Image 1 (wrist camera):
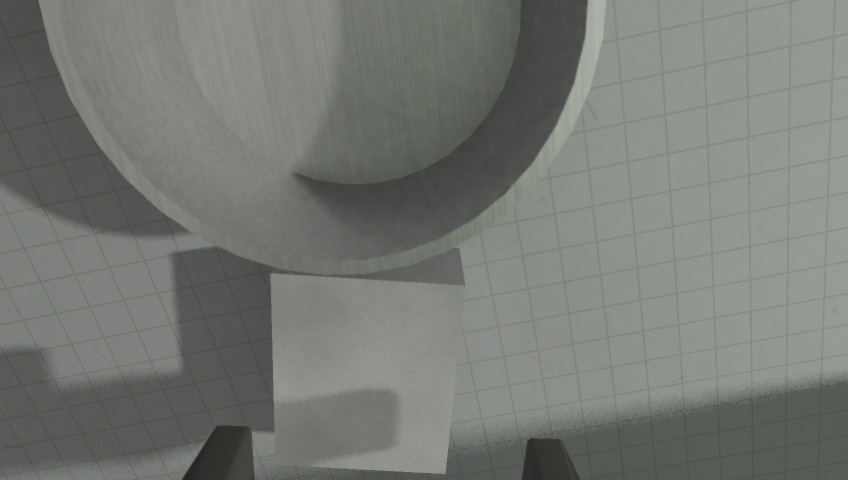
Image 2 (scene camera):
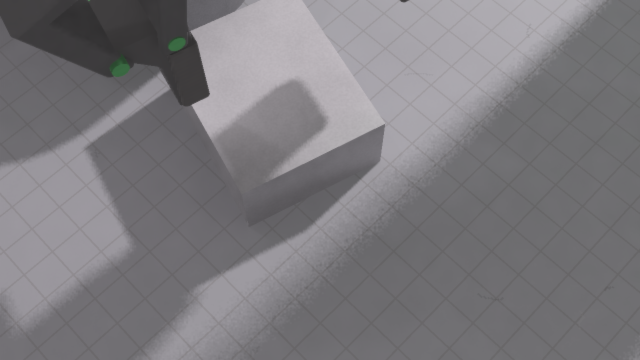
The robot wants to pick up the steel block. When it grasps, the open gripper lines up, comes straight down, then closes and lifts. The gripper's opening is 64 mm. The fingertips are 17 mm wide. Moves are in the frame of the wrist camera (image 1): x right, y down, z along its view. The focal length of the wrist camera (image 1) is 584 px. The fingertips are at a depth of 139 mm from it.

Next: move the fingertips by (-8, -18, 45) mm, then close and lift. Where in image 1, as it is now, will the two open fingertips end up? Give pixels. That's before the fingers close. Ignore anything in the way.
(271, 347) and (474, 356)

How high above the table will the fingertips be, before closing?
7 mm

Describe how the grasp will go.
It's held firmly, and lifts cleanly.
